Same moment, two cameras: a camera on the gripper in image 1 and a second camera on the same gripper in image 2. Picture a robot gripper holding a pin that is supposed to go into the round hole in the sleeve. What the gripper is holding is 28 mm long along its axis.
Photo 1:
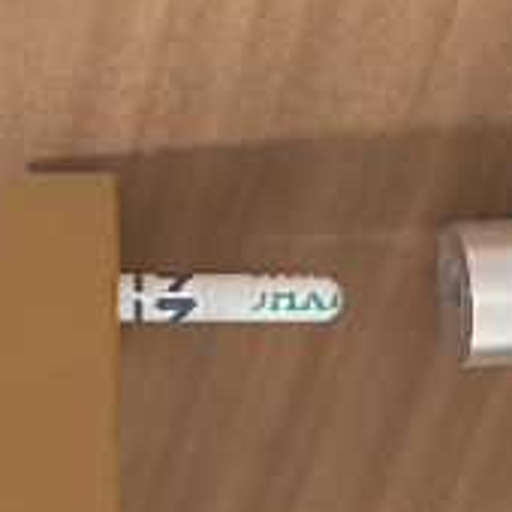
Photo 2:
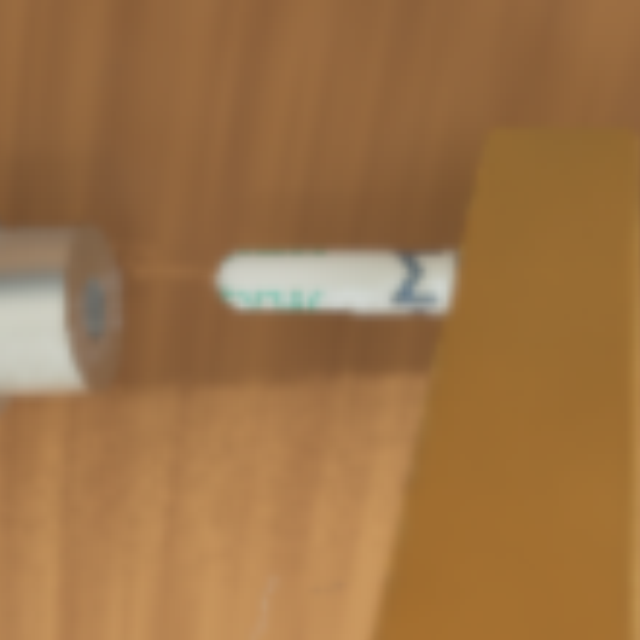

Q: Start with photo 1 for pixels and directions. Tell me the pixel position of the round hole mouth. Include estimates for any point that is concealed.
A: [454, 294]

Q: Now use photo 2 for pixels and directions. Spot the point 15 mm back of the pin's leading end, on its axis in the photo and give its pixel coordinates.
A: [423, 281]

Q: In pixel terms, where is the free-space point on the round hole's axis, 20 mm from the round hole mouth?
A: [359, 296]

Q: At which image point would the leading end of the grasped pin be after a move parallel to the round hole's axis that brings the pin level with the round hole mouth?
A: [100, 285]

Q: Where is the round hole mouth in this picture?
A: [94, 308]

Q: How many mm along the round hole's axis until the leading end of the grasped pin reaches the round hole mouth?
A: 9.3 mm

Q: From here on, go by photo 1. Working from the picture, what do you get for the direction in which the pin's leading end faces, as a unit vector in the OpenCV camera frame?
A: [1.00, 0.00, 0.00]

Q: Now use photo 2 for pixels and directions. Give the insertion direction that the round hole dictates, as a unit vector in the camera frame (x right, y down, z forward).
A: [-1.00, 0.06, 0.02]

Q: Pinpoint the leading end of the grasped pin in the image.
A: [219, 280]

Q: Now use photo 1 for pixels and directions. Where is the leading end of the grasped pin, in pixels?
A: [341, 298]

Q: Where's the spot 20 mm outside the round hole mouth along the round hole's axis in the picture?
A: [221, 308]

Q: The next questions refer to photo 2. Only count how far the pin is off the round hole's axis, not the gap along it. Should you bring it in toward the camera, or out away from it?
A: In toward the camera

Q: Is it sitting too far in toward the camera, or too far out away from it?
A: Too far out away from it

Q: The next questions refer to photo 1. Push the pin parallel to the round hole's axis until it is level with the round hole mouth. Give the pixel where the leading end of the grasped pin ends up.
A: [448, 291]
